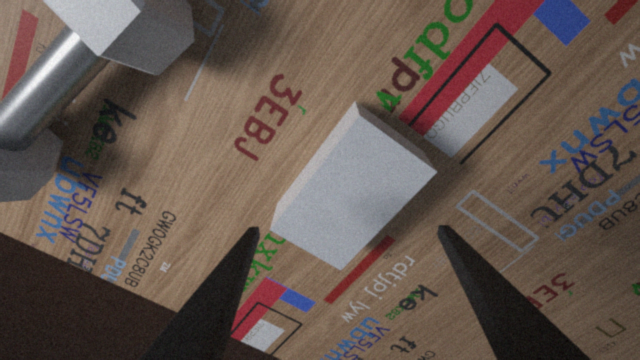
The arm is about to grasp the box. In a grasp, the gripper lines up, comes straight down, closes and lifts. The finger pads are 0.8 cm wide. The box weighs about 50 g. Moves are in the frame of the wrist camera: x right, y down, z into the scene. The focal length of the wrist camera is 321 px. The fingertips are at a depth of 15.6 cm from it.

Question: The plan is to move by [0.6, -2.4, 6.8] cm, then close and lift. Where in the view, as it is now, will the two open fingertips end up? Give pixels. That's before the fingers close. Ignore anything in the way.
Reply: [287, 181] and [410, 179]

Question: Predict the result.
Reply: It's held firmly, and lifts cleanly.
